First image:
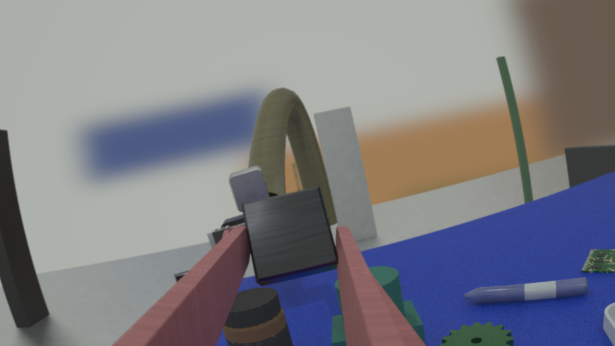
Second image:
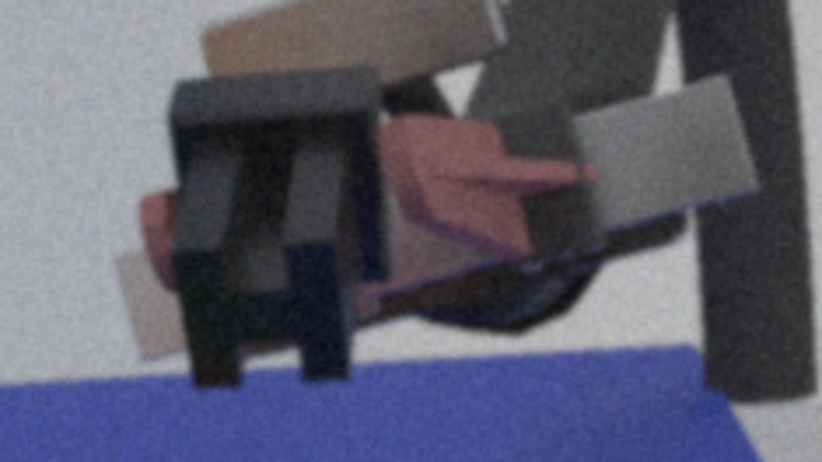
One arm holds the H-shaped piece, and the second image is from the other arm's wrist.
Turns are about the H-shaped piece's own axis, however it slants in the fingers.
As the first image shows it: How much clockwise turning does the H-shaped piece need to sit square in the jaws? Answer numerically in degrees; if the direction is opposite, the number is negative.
14

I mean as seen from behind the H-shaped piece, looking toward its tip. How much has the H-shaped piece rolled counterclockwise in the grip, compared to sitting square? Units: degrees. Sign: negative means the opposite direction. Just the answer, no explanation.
14

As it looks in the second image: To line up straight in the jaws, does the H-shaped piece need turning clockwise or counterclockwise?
Counterclockwise

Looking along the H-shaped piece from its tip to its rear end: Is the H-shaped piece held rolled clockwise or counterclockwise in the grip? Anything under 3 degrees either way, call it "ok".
Clockwise
